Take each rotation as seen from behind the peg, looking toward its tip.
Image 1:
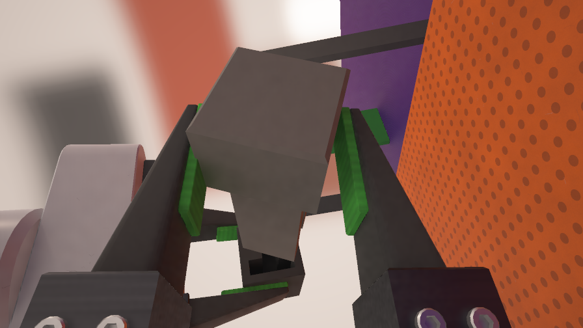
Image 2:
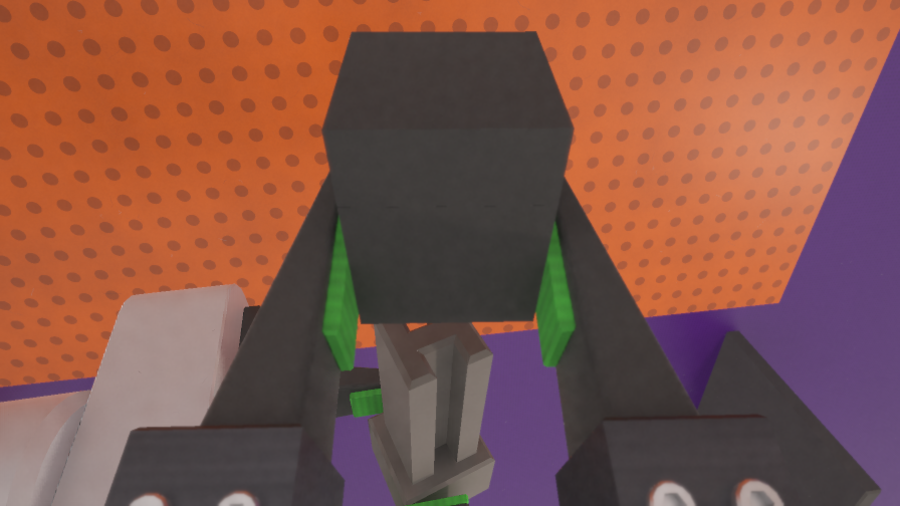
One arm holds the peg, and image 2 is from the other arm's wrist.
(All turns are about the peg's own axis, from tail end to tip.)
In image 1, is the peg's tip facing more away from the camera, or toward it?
away
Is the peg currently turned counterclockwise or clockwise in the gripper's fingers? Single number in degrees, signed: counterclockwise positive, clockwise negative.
-16
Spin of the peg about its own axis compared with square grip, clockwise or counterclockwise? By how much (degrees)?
16° clockwise
